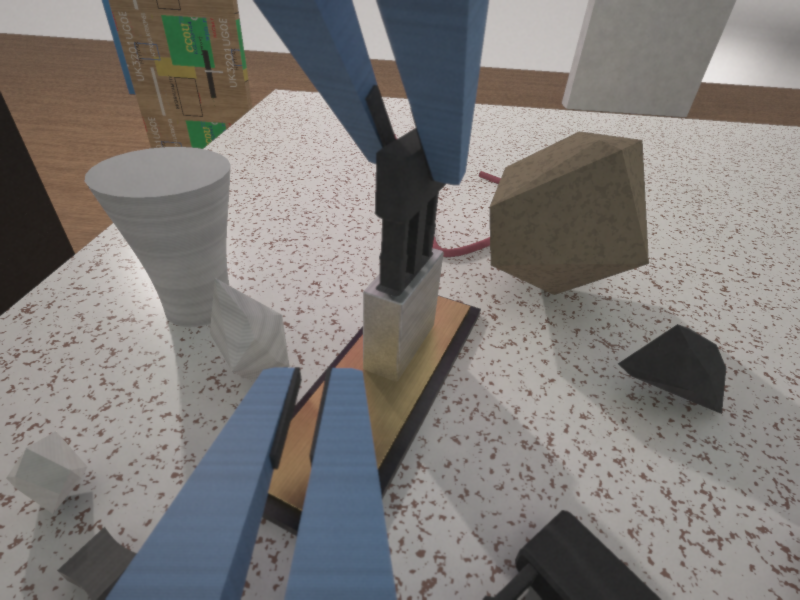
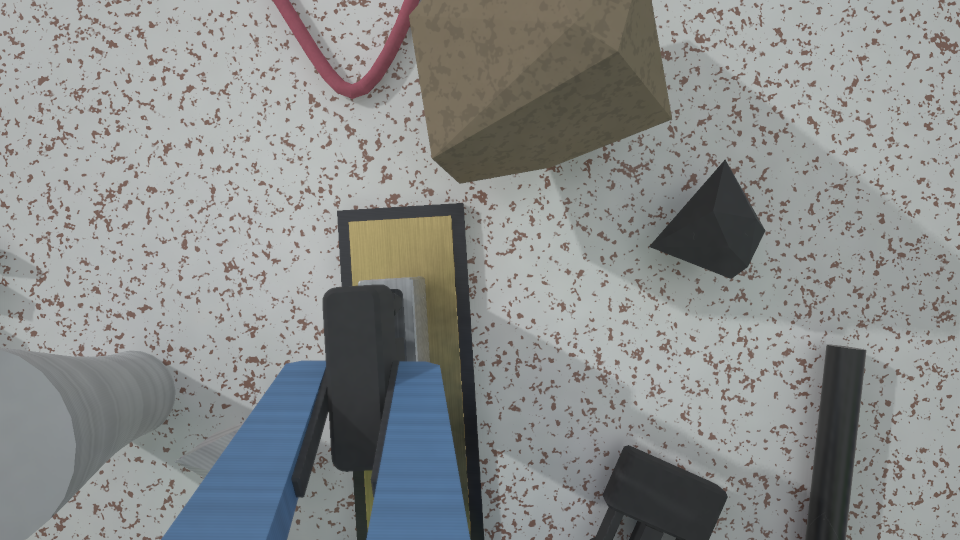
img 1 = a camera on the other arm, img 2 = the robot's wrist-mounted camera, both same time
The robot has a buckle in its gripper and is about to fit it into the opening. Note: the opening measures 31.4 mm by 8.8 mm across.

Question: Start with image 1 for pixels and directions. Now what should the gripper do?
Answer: It's lined up and straight, so slide it straight in.

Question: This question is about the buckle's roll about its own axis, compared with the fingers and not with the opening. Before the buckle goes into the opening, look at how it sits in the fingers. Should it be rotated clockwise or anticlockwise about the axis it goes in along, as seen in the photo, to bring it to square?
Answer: It should be rotated clockwise.
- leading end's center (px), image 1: x=407, y=268
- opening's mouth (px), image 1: x=406, y=269
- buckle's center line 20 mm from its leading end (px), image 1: x=411, y=215
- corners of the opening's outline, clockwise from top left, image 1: x=413, y=246, x=434, y=252, x=398, y=297, x=373, y=289
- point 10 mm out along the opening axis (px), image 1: x=408, y=244
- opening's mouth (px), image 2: x=389, y=349
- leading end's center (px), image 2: x=389, y=349
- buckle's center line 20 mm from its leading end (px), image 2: x=376, y=360
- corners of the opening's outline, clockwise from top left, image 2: x=368, y=290, x=402, y=288, x=410, y=409, x=375, y=411
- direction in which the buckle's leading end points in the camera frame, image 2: [0.00, 0.01, 1.00]
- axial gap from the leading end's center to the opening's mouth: 0.6 mm
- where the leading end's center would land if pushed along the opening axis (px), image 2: x=390, y=349
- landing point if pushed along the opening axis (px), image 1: x=407, y=269

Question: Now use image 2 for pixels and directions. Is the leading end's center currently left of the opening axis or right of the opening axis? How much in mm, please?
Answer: 0.2 mm right
